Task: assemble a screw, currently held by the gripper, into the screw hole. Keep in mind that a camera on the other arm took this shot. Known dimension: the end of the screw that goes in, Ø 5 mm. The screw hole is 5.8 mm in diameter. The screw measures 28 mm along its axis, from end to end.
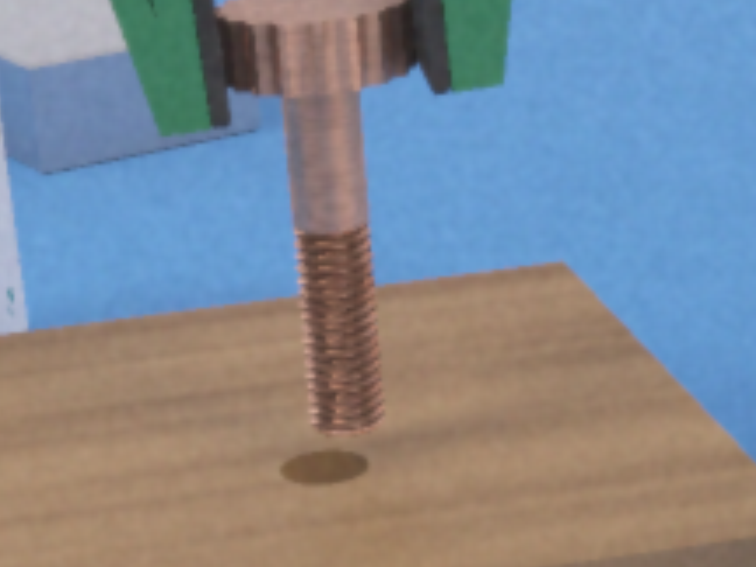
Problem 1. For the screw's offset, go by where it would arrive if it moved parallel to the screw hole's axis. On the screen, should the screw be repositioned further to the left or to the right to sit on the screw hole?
It should be repositioned further to the left.
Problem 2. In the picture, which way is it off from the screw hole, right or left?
right
